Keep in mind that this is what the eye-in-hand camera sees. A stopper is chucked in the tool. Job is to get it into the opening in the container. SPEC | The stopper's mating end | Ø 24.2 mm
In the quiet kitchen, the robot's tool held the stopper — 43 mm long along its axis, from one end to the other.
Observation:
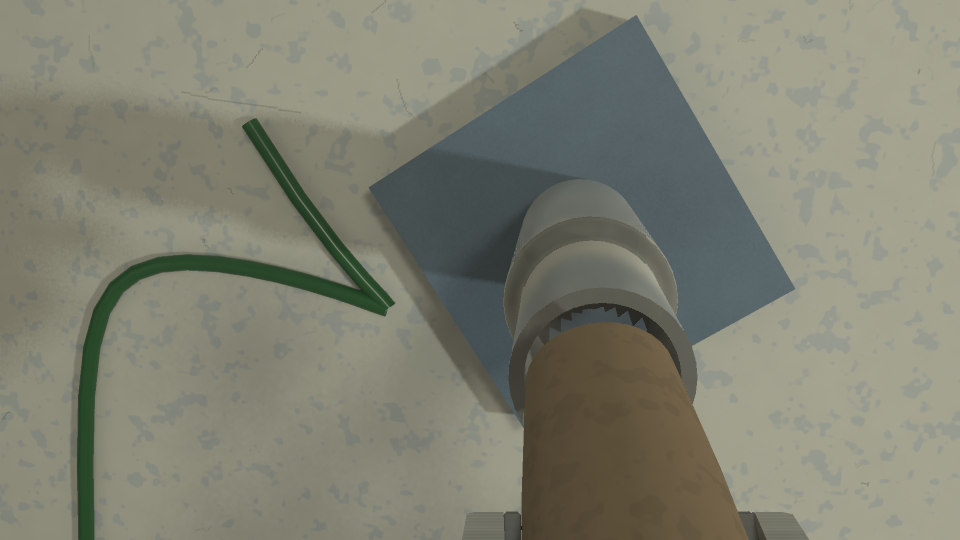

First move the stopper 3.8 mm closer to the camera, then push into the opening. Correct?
No. That move goes the wrong way. Tilt the stopper's back end 21.0° closer to the camera, pivoting on its tip. Move the stopper 3.8 mm farther from the camera. Then guide it straight in.
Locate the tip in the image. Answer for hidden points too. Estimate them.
[600, 383]
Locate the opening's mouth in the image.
[601, 378]
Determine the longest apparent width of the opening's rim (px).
157
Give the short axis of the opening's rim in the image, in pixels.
147
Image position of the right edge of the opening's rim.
[680, 368]
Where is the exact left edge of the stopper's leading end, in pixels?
[526, 394]
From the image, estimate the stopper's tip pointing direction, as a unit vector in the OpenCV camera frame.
[0.00, -0.53, 0.85]
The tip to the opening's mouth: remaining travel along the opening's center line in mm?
12.6 mm
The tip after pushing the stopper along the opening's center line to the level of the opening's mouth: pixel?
[596, 356]
